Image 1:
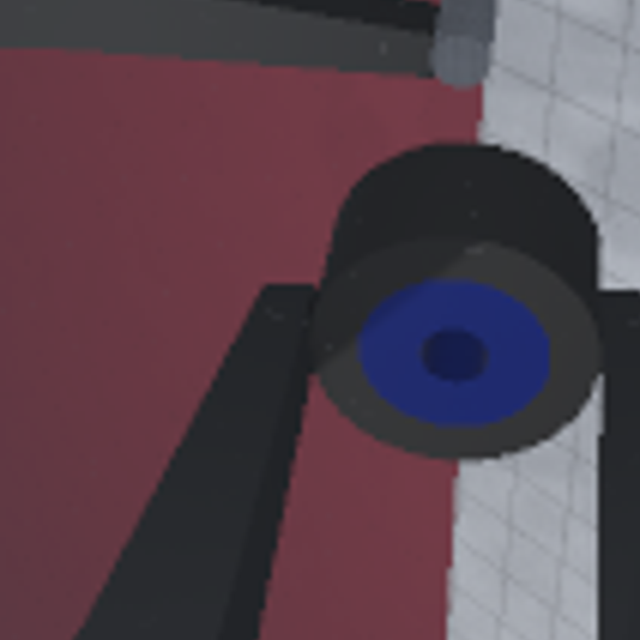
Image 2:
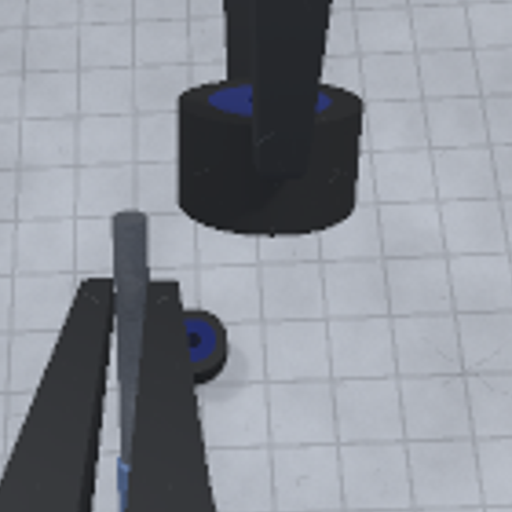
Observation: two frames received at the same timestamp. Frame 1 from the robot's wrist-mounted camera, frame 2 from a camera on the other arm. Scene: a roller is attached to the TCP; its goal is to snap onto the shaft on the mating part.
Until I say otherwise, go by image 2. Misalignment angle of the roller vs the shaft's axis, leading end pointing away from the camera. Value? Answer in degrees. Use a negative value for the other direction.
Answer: 0.0

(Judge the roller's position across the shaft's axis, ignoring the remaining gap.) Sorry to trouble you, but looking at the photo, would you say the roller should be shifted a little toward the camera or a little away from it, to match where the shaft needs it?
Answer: toward

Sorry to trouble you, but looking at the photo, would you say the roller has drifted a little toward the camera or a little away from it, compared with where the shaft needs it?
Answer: away

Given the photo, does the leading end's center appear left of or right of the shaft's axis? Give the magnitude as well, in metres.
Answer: Right, 0.0262 m

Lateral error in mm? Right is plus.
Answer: 26.2 mm
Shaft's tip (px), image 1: (461, 61)
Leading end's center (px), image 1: (467, 251)
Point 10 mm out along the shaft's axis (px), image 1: (454, 106)
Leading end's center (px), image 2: (265, 204)
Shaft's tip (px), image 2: (129, 217)
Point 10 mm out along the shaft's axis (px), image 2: (128, 167)
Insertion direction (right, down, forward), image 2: [0.00, 0.90, 0.44]
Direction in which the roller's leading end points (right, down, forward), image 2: [0.00, 0.90, 0.44]
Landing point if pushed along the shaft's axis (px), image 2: (265, 213)
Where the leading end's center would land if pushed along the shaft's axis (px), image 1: (468, 243)
